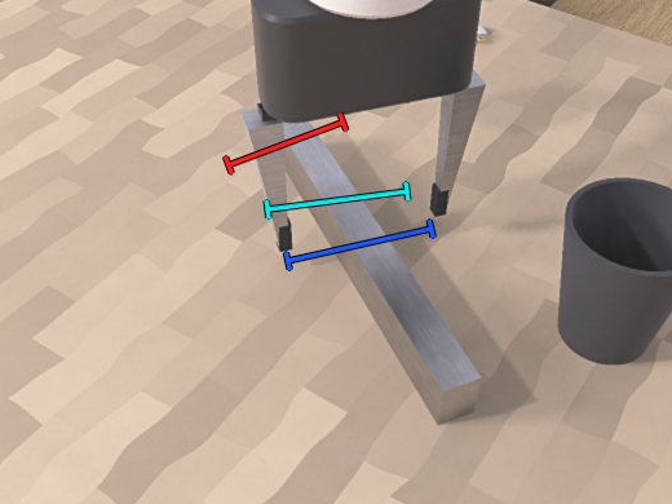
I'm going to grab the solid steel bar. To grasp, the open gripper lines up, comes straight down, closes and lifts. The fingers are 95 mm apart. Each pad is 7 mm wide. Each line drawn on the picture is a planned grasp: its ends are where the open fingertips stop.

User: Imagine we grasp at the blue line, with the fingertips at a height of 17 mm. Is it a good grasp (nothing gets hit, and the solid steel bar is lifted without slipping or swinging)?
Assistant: Yes.
